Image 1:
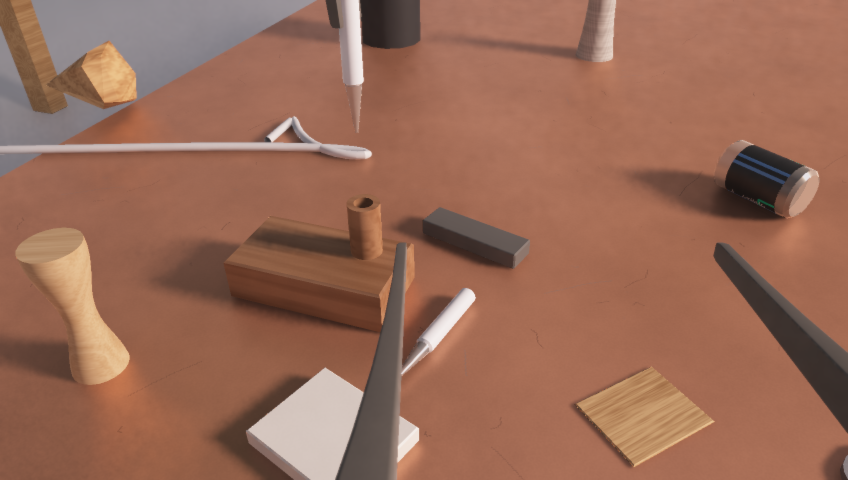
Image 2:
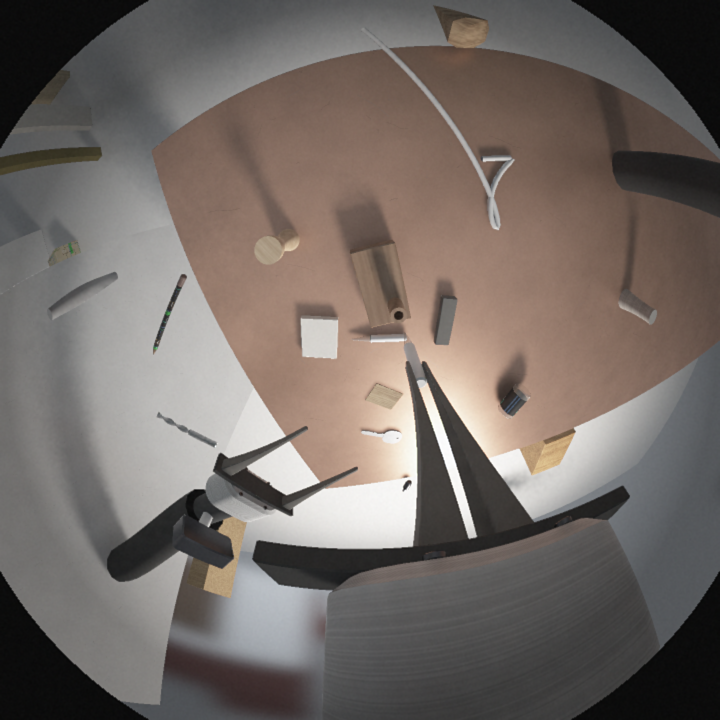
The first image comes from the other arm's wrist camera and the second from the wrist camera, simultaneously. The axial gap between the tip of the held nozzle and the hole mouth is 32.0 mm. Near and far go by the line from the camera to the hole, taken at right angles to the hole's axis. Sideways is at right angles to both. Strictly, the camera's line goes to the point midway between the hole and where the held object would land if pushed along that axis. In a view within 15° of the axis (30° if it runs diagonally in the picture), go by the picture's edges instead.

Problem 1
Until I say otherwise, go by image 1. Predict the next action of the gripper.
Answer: It's lined up and straight, so slide it straight in.

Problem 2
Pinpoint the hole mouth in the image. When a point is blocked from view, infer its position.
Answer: (363, 202)

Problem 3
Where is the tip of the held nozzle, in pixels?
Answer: (356, 132)

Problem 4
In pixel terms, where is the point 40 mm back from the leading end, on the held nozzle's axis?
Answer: (349, 28)

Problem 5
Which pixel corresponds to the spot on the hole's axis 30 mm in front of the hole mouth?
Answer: (358, 137)

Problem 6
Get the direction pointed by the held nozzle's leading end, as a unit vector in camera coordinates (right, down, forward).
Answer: [0.00, 0.82, 0.58]

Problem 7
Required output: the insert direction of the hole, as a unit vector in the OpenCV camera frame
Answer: [0.01, 0.82, 0.58]

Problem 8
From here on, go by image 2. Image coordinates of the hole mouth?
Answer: (398, 315)

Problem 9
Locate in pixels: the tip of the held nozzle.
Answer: (404, 332)

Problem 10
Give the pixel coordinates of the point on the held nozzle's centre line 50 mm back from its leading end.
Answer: (417, 374)

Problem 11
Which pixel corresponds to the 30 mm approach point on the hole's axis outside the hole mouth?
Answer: (404, 332)

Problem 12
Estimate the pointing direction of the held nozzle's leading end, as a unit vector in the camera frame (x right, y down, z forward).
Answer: [0.00, -0.55, 0.83]

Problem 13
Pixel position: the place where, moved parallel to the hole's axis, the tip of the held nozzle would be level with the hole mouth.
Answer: (398, 314)

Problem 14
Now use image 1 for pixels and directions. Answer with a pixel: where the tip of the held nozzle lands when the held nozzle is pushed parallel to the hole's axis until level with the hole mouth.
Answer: (362, 202)
